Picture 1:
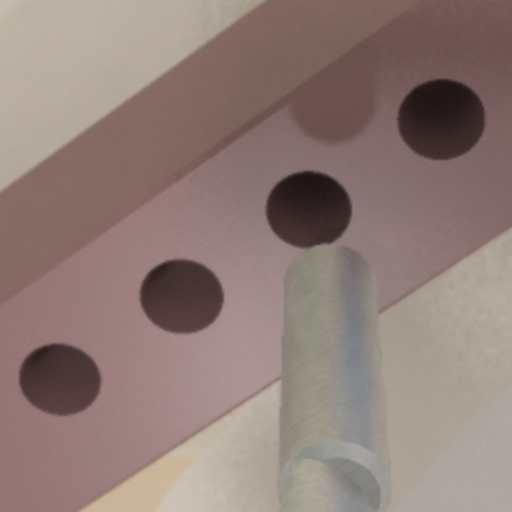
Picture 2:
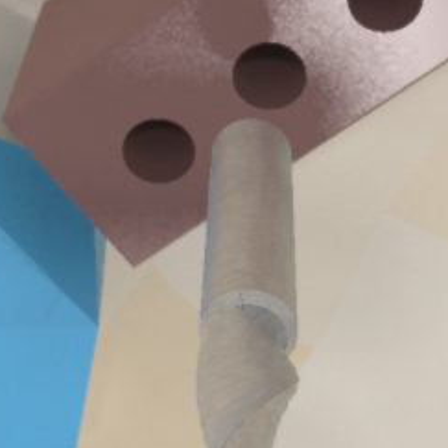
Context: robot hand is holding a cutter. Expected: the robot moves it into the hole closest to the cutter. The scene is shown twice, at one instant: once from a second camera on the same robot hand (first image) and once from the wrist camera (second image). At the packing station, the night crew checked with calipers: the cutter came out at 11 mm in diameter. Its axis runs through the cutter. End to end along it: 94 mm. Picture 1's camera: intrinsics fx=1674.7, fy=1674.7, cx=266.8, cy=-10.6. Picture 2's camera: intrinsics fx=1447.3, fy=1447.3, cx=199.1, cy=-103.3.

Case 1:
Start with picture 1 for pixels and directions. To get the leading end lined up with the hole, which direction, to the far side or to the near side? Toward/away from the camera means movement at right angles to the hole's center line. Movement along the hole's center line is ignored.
Far side

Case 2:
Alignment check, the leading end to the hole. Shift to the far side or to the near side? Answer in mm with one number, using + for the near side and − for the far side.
-1.1

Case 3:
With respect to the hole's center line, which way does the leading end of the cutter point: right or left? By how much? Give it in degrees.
0°

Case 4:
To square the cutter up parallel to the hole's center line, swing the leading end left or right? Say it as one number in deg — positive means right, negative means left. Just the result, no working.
0
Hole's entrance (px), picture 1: [308, 210]
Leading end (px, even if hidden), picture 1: [329, 281]
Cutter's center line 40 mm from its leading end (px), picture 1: [334, 482]
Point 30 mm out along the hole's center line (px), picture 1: [306, 327]
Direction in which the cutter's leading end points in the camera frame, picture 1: [0.02, -0.32, 0.95]
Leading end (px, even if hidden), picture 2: [251, 150]
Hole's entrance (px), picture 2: [269, 76]
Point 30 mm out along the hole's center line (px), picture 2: [271, 176]
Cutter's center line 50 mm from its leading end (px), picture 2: [247, 383]
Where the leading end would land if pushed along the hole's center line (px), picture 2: [251, 82]
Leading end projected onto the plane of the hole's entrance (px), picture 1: [329, 202]
